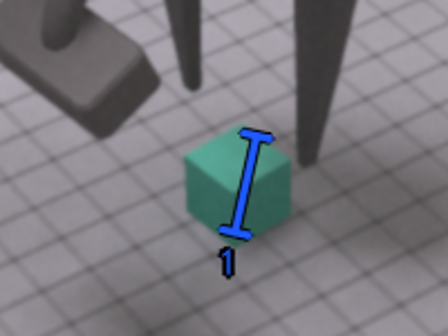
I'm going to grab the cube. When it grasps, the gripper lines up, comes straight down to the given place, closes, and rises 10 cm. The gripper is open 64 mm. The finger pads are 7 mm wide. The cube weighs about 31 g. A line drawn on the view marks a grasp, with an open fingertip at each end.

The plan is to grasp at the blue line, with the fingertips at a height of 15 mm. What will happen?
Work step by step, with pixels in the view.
Open fingertips: (235, 232) and (256, 135)
Way in: clear.
The fingers overlap it by 18 mm from their tips.
Width at the pads: 43 mm
Once gripped, the pads press on it about 15° from head-on.
Weight: about 31 g
Center of mass: (238, 185), 3 mm horizontally from the middle of where it's gripped
The pads can hold that.
Answer: It's held firmly, and lifts cleanly.
